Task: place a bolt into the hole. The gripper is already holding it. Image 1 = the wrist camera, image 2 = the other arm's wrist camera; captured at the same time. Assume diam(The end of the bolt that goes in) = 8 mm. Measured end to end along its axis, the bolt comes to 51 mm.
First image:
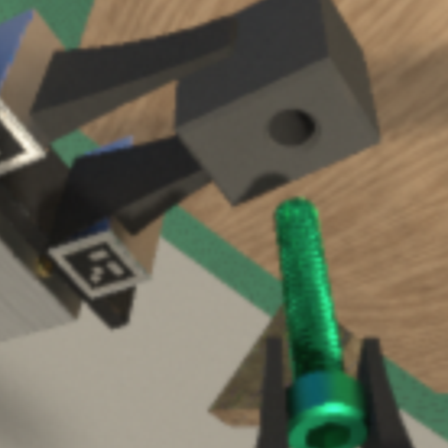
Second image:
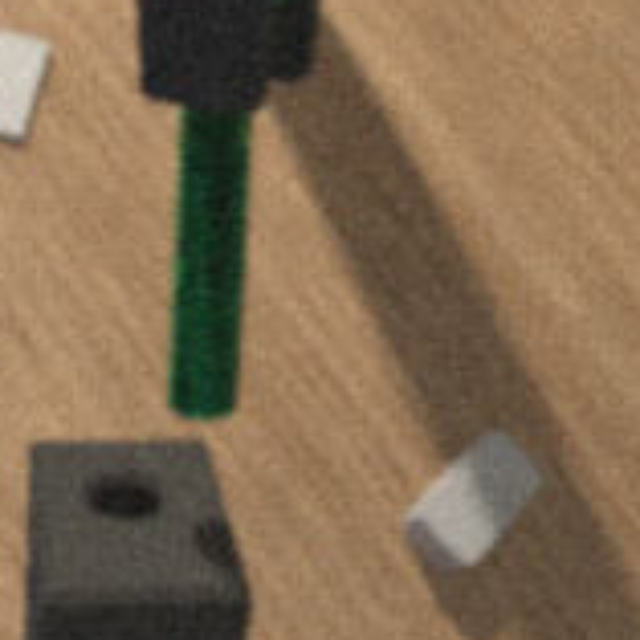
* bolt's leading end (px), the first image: (295,213)
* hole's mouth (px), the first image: (291,131)
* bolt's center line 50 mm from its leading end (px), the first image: (327,433)
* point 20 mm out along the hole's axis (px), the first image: (297,203)
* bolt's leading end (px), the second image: (201,406)
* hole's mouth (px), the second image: (126,493)
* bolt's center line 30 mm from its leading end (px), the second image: (215,133)
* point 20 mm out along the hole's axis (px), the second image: (137,337)
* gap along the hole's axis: 14 mm
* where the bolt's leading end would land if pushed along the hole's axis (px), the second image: (191,511)
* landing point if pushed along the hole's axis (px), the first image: (291,165)
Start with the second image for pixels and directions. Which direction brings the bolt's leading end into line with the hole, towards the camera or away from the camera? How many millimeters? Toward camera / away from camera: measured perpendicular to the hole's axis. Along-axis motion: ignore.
away, 2 mm
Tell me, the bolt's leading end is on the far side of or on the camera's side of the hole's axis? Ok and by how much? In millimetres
camera's side, 2 mm
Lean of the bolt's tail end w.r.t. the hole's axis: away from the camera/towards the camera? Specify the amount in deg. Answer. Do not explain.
away, 3°
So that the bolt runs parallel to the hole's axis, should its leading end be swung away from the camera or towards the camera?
away
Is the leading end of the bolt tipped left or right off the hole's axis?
right
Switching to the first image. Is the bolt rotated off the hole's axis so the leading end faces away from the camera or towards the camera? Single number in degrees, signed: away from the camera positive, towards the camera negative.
2
